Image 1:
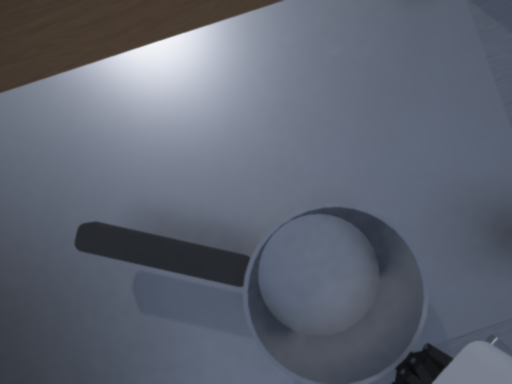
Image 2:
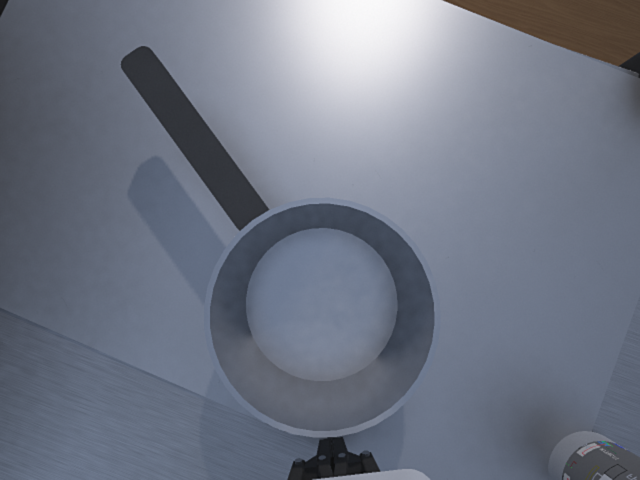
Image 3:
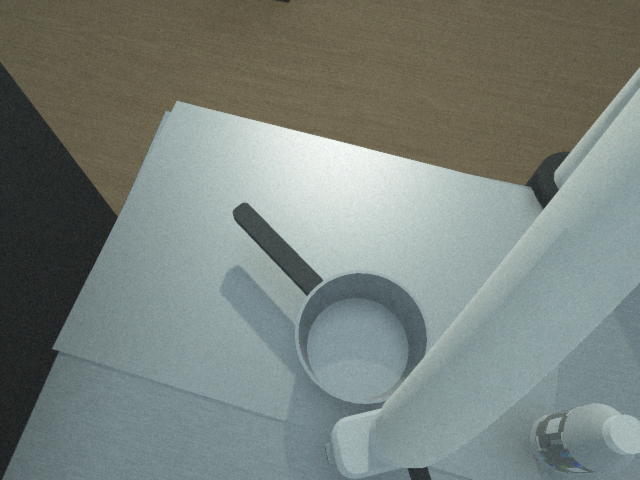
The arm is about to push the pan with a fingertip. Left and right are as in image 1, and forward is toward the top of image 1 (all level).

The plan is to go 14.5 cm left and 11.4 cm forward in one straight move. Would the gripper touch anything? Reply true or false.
true
